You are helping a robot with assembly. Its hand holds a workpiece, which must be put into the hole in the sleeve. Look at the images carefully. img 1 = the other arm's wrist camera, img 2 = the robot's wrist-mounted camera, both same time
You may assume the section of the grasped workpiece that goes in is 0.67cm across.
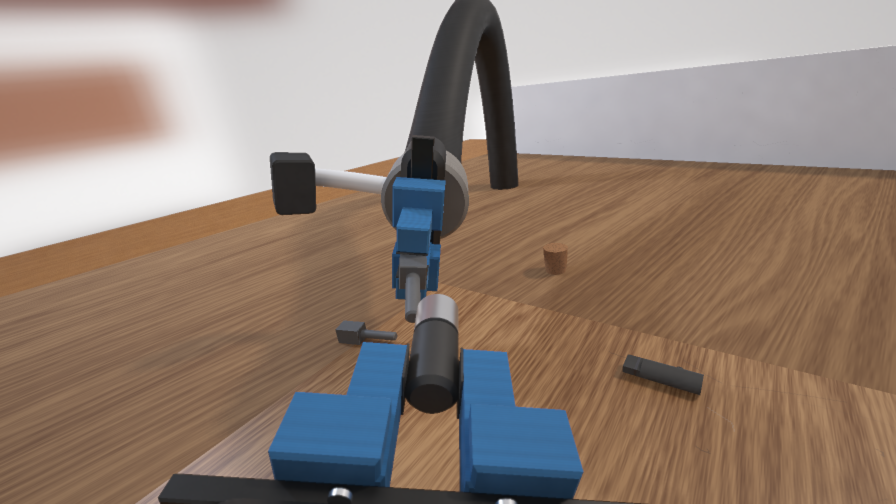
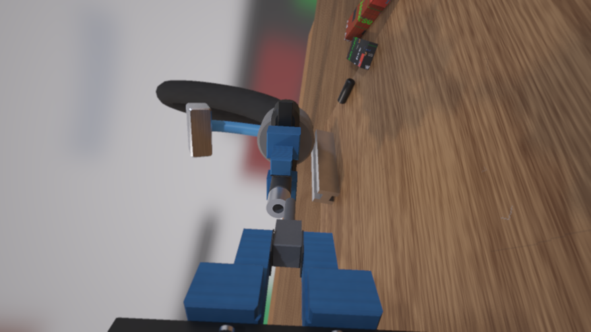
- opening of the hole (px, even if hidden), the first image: (437, 311)
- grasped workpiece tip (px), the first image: (412, 318)
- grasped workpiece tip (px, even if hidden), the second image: (290, 201)
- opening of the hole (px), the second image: (278, 208)
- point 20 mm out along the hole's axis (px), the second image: (275, 228)
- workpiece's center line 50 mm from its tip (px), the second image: (286, 255)
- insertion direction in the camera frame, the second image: [0.01, -0.47, 0.88]
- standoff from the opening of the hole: 5.0 mm
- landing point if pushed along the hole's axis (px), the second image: (290, 197)
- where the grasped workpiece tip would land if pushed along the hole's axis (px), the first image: (411, 325)
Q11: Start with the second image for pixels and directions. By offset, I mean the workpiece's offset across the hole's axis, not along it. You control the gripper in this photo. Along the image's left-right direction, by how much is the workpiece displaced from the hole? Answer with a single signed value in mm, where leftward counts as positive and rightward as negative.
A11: -7.7 mm
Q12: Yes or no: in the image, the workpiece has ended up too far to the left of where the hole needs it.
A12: No
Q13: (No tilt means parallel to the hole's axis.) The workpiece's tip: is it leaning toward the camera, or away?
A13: away
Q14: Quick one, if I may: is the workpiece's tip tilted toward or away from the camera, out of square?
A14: Away
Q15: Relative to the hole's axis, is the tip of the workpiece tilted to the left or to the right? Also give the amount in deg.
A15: right, 1°
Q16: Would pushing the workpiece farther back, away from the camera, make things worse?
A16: No
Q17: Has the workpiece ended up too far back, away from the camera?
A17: No
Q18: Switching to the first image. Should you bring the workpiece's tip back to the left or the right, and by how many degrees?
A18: The left, 6°
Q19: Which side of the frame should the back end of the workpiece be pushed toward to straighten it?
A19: Right
